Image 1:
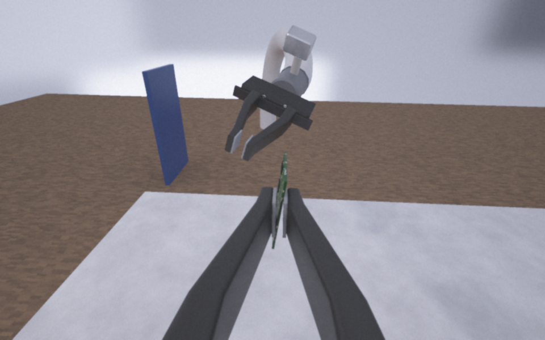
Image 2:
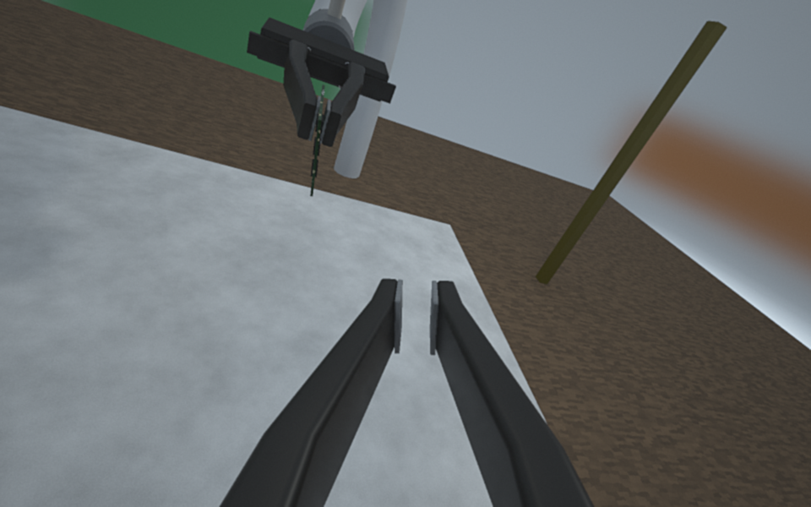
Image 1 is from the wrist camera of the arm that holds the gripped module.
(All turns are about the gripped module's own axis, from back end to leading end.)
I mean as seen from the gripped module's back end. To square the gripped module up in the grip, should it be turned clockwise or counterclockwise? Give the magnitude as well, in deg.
8° counterclockwise
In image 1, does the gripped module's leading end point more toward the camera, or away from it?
away
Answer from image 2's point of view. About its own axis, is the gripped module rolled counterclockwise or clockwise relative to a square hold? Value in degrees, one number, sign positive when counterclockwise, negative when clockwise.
8
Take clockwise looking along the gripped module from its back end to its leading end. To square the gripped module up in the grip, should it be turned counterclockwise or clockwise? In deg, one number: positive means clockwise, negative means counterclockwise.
-8
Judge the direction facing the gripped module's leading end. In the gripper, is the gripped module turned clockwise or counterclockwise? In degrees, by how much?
8° counterclockwise
